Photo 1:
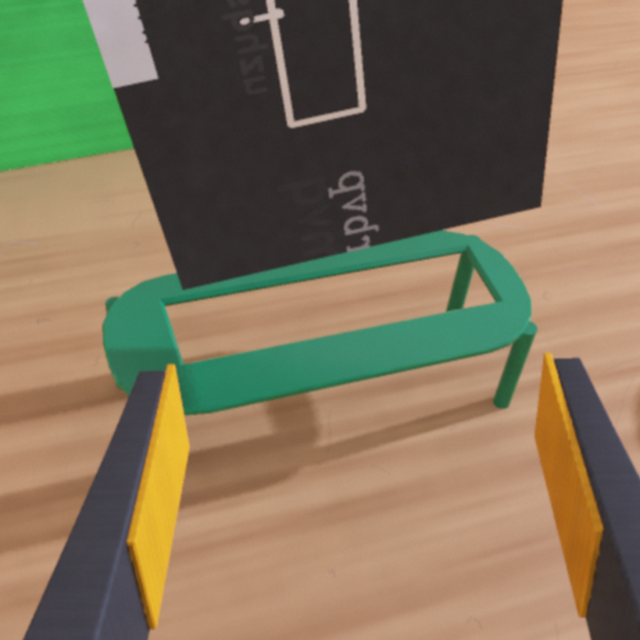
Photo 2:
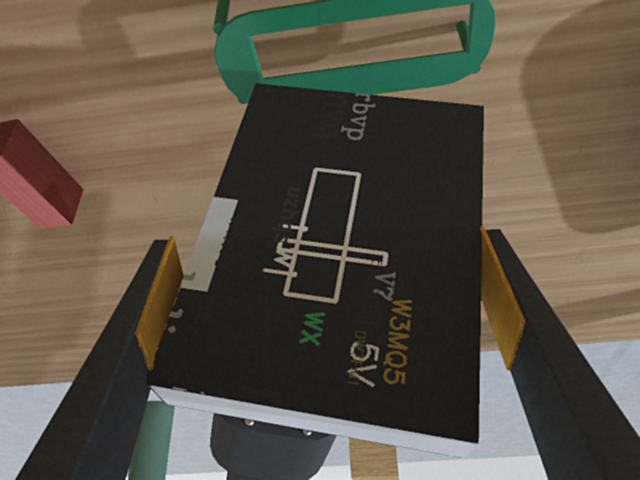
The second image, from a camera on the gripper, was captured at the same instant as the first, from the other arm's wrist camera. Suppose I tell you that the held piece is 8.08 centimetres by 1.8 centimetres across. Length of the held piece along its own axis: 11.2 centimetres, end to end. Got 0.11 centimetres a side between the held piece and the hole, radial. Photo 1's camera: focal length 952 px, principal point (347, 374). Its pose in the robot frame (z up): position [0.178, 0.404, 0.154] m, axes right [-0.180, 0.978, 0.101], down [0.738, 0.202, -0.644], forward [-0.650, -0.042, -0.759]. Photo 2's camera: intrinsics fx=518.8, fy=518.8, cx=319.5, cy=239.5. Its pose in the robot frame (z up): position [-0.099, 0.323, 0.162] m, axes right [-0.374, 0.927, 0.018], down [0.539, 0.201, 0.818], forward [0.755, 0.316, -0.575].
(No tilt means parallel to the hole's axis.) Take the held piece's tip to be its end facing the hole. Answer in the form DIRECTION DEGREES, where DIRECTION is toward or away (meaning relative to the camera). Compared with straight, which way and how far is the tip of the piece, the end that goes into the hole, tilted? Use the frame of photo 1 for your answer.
away 5

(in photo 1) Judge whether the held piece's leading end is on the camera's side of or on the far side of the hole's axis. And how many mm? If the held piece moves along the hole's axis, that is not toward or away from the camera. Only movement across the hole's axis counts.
Camera's side, 6.1 mm

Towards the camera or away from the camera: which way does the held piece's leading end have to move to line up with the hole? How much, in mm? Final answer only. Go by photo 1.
Away, 6.1 mm

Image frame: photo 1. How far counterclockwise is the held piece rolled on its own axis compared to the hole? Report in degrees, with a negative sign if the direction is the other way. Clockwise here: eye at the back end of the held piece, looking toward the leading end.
-7

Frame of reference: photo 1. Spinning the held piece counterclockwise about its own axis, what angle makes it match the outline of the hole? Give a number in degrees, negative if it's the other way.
+7

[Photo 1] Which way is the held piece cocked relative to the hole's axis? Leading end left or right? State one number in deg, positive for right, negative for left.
+10

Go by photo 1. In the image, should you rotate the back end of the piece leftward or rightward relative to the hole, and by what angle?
Rightward, 10°

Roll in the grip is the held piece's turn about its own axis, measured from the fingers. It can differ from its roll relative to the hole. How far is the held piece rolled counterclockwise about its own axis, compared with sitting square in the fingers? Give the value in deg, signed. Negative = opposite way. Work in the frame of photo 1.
0

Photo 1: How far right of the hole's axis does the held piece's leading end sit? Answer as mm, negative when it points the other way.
+2.0

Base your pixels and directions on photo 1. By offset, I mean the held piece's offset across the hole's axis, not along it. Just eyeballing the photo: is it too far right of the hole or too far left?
It's too far right.

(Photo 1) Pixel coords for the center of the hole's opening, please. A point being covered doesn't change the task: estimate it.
(335, 300)

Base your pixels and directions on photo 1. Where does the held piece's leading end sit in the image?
(354, 221)

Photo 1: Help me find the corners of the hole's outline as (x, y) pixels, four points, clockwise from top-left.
(164, 301), (466, 247), (498, 299), (183, 361)

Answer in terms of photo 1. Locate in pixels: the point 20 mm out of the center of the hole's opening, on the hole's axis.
(343, 241)

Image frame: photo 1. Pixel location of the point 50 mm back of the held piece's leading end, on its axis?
(332, 24)

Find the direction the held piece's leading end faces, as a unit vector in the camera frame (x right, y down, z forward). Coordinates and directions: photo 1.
[0.09, 0.59, 0.81]

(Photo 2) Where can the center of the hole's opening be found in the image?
(360, 45)

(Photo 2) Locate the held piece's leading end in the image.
(365, 112)

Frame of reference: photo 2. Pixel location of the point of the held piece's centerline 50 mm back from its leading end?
(344, 222)

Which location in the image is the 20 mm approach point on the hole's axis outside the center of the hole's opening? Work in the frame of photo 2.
(364, 77)

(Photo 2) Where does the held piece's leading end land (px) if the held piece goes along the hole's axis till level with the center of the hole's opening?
(360, 59)

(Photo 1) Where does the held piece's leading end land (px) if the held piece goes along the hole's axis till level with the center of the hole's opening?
(341, 318)

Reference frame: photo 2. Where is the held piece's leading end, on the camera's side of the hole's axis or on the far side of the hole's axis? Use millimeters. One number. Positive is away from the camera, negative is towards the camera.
+6.4

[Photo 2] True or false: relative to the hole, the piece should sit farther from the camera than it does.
False
